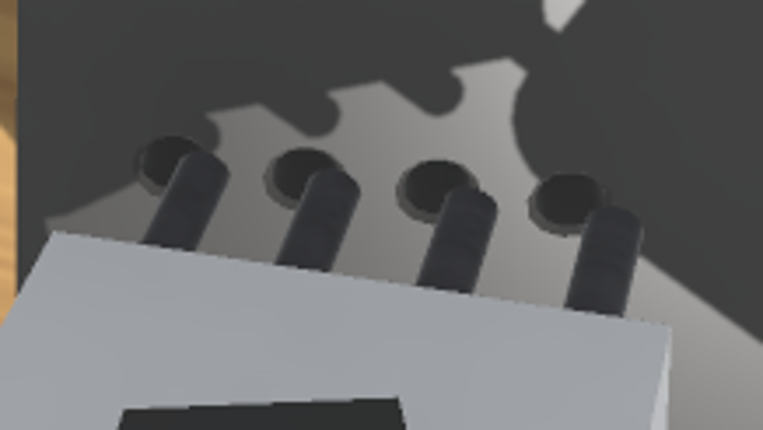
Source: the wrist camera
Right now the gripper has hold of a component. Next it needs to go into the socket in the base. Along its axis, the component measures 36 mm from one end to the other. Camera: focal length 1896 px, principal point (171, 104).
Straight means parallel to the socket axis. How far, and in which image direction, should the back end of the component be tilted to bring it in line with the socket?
15° to the right
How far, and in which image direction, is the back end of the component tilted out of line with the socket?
15° to the left
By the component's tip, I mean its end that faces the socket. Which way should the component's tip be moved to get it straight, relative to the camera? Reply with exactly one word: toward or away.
away
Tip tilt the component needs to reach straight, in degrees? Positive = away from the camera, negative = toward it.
+5°
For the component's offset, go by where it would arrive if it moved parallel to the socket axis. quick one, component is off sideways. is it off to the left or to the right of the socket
to the right
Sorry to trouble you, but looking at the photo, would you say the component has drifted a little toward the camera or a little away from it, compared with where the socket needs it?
toward
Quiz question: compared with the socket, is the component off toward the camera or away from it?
Toward it
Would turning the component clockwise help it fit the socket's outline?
Yes.
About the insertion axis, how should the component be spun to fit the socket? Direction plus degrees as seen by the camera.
CW 10°
